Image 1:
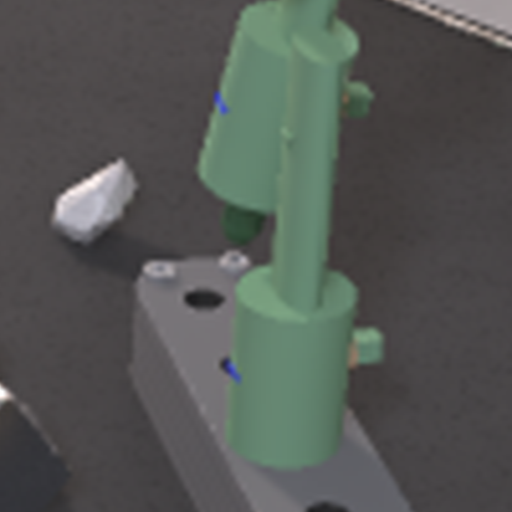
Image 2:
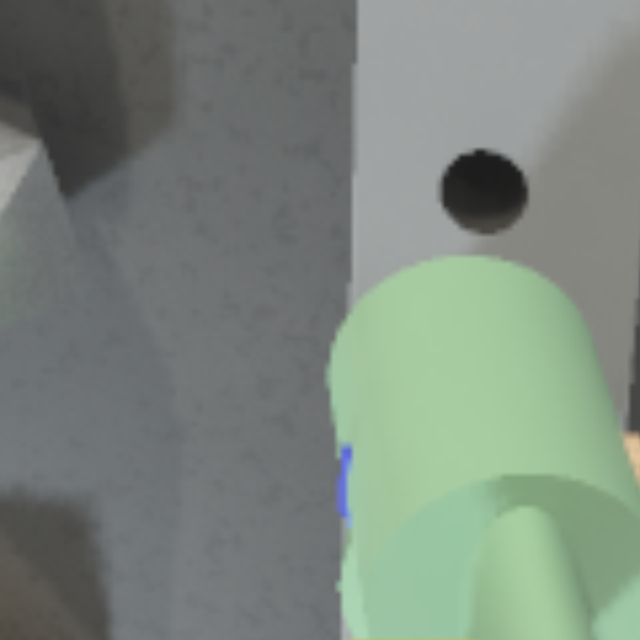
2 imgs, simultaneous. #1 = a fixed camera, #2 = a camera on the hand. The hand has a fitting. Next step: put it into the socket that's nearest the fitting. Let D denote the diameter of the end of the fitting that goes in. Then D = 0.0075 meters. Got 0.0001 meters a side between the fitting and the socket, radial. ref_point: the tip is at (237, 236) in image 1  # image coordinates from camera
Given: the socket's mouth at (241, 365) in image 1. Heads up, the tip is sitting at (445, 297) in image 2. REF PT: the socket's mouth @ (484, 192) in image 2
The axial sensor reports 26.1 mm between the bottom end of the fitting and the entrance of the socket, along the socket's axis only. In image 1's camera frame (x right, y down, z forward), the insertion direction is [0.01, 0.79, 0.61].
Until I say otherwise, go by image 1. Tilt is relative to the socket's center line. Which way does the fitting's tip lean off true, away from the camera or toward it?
Away
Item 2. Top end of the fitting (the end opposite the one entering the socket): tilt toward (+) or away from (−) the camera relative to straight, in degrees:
4°
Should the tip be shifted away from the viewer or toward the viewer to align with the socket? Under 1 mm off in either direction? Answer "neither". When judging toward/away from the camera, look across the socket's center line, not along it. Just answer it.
neither
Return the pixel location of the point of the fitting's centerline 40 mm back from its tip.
(299, 32)
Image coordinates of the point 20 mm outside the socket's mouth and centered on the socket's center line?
(249, 267)
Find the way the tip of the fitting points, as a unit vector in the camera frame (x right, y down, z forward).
[-0.17, 0.72, 0.67]
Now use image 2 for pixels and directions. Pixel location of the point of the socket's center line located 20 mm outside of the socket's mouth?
(478, 276)
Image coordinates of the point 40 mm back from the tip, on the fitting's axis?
(517, 598)
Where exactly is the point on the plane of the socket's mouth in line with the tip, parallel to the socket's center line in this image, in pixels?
(455, 185)
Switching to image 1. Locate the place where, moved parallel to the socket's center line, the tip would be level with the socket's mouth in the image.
(228, 365)
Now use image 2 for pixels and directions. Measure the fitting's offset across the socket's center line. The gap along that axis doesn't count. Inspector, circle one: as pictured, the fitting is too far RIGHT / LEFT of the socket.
Left
